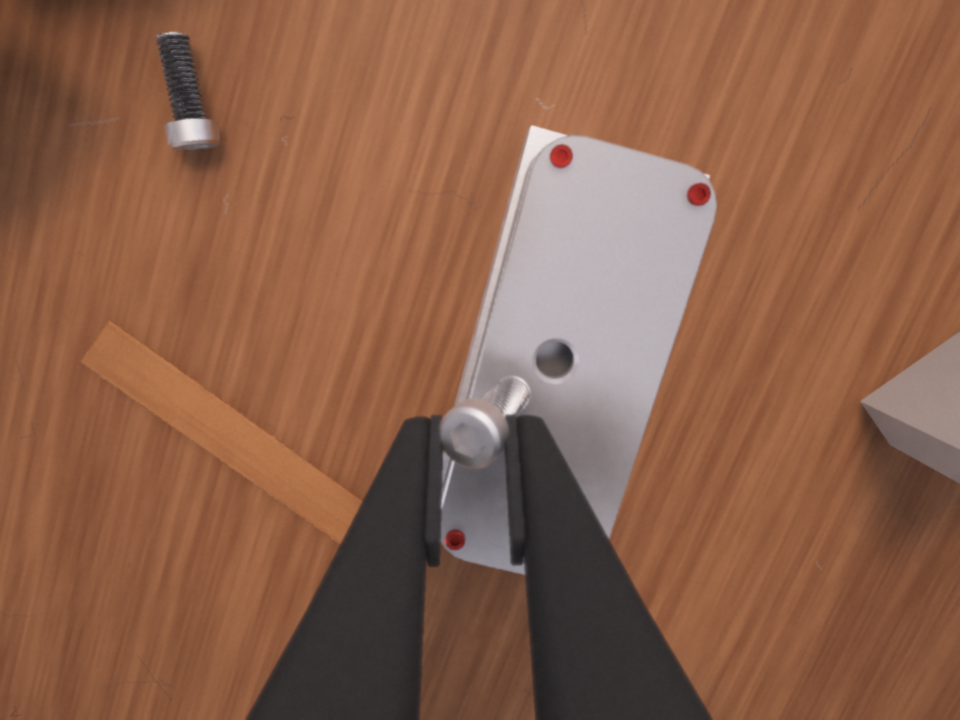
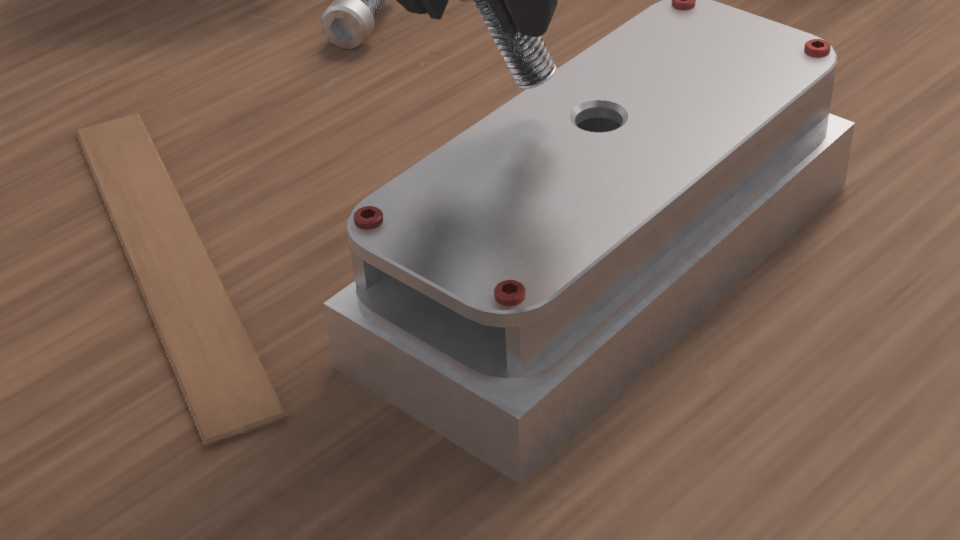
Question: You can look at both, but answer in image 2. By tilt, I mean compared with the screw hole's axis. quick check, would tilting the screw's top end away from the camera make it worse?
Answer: yes
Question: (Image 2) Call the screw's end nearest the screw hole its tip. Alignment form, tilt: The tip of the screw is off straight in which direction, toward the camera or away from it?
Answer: The tip is off straight by 4° toward the camera.
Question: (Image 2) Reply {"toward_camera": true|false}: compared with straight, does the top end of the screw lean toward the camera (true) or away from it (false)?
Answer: {"toward_camera": false}
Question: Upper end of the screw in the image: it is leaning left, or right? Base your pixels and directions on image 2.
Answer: left
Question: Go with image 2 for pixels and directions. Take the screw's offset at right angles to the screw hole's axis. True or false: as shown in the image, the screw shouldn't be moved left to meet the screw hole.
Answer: True
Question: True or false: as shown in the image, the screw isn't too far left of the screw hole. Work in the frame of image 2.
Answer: False
